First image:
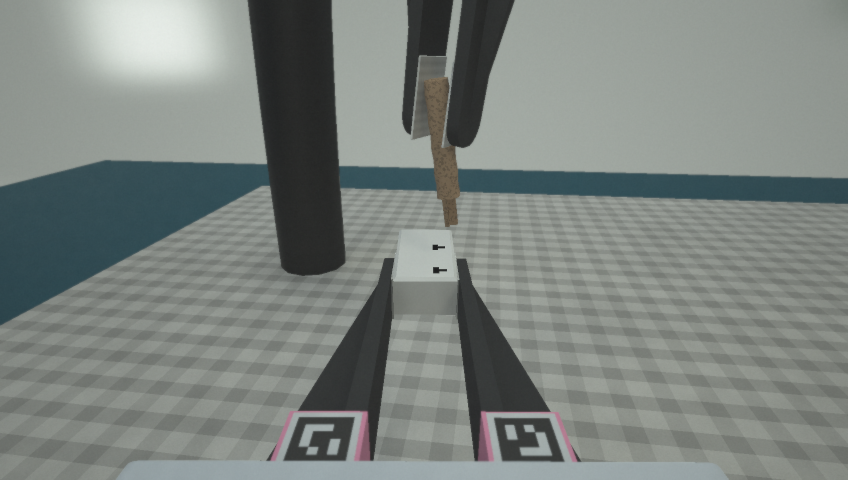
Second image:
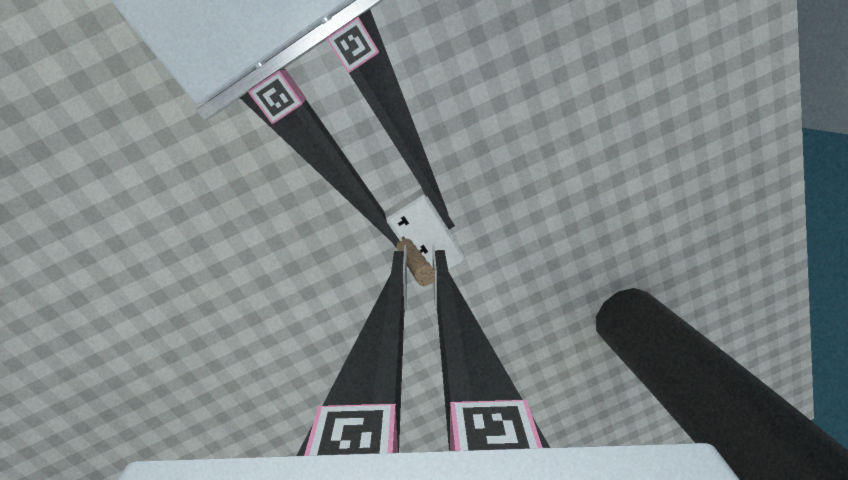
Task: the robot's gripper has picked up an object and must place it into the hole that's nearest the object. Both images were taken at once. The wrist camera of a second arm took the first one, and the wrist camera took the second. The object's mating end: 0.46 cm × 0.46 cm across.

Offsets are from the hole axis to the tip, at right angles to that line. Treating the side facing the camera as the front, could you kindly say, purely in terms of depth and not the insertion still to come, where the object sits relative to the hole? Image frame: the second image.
Behind it
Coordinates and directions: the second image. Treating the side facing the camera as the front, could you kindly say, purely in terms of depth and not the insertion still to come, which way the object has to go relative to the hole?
Toward the front
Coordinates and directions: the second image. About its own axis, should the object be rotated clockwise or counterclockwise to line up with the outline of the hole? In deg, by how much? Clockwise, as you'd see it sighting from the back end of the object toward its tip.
Can't tell exactly from this view: probably between 15° clockwise and 13° counterclockwise. I'd look again from closer, or from another side.
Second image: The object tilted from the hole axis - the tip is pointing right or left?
left
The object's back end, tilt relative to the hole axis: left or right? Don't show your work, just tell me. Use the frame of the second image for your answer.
right
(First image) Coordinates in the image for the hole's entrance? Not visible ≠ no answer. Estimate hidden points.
[440, 270]
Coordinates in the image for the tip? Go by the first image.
[451, 224]
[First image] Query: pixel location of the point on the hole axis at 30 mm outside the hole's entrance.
[441, 195]
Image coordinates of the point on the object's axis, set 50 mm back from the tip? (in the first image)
[436, 81]
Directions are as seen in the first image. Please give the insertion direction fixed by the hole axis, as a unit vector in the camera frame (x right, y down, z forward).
[-0.01, 0.90, 0.44]
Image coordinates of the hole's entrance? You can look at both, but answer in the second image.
[402, 222]
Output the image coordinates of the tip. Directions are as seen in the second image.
[401, 241]
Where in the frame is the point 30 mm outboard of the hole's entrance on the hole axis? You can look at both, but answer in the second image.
[407, 240]
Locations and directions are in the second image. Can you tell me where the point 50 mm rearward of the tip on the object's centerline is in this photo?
[425, 275]
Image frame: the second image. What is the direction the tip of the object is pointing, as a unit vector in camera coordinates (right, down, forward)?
[-0.24, -0.26, 0.94]
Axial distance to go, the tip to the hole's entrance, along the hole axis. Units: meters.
0.0176 m
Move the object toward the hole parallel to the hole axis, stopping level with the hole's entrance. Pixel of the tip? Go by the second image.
[399, 231]
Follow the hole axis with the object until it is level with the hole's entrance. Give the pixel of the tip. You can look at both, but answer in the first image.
[450, 266]
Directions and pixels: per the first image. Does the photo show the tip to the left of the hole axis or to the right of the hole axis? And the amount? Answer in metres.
right, 0.0039 m
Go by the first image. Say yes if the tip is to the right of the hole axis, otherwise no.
yes
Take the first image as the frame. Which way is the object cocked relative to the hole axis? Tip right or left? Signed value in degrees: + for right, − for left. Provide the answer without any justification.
8
